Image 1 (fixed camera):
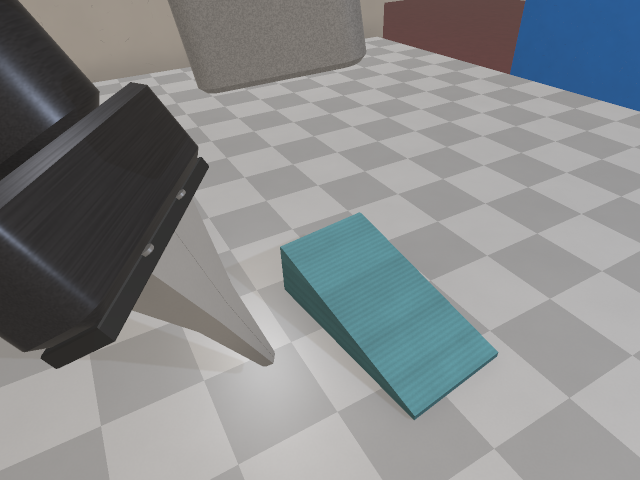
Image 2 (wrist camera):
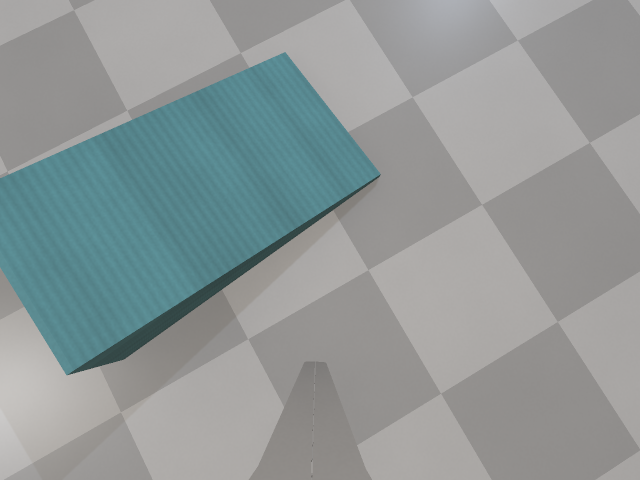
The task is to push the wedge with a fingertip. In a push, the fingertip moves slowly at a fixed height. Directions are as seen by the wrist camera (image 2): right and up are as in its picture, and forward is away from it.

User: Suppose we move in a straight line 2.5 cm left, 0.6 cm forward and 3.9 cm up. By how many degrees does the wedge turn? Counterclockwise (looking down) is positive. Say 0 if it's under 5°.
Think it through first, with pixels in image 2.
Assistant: The push goes from [315, 367] to [228, 228].
In image 2, it goes mostly up.
The center of mass is at [163, 216].
The push's line passes right of the center of mass.
Pushing up, right of the center of mass, turns it counterclockwise.
Answer: 12
